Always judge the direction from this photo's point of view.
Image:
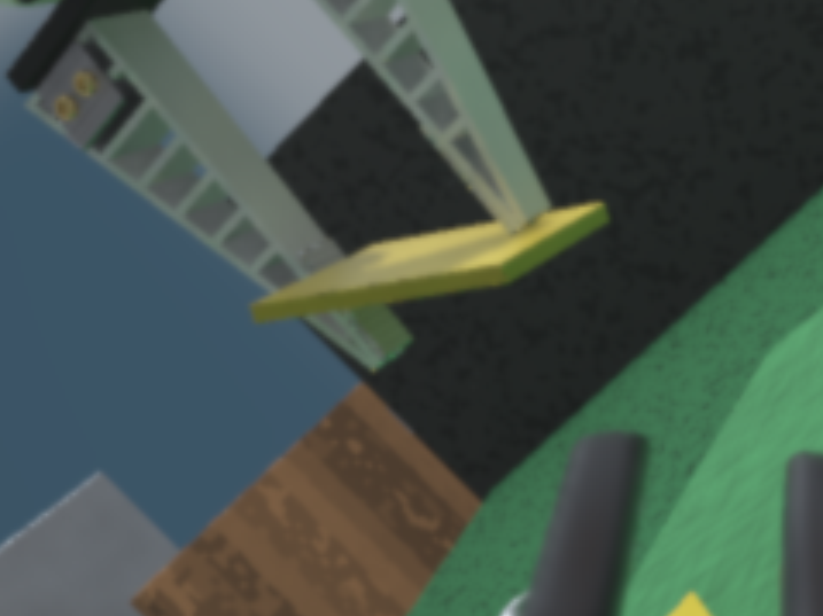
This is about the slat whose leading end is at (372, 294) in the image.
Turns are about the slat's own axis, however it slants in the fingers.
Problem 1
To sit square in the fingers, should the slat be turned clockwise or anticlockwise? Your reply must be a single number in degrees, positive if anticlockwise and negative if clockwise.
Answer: 29

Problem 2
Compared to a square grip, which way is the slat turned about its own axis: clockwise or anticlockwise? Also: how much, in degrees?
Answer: 29 degrees clockwise
